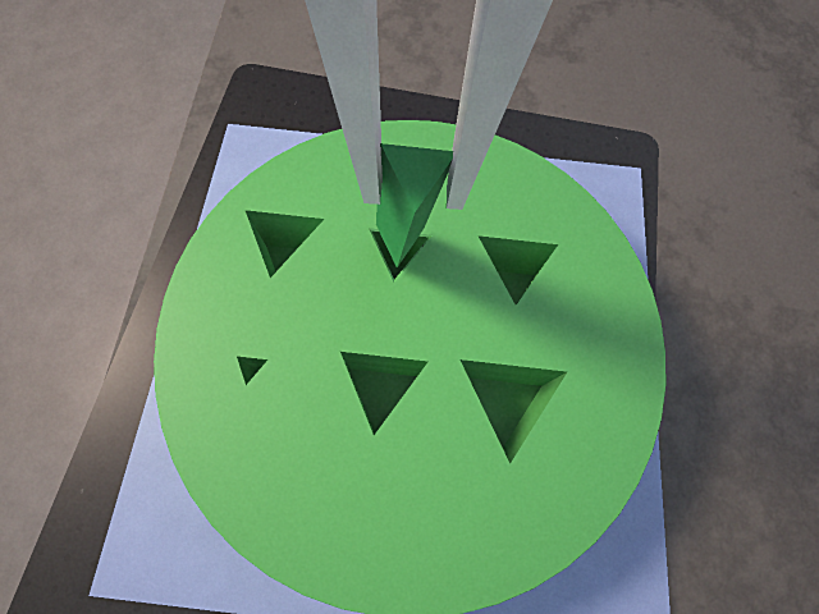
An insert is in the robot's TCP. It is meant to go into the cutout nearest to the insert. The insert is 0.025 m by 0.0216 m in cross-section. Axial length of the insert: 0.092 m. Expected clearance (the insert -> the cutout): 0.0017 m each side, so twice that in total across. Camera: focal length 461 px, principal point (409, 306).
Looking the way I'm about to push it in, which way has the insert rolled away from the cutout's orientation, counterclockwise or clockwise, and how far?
Counterclockwise, 3.0°.

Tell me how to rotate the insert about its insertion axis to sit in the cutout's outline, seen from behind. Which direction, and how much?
Clockwise, 3.0 degrees

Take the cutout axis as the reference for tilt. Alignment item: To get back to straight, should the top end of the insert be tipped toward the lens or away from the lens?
The top end should be tipped 13.1° away from the lens.

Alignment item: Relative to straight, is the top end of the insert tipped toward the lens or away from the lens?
The top end is tipped 13.1° toward the lens.

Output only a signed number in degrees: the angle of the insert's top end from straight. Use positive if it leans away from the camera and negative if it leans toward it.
-13.1

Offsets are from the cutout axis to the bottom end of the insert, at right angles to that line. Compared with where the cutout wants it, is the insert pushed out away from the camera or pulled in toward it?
Pushed out

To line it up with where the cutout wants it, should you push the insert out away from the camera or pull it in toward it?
Pull in

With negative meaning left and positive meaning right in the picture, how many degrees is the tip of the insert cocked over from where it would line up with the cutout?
-3.6°

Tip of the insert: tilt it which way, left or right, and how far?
3.6° to the right
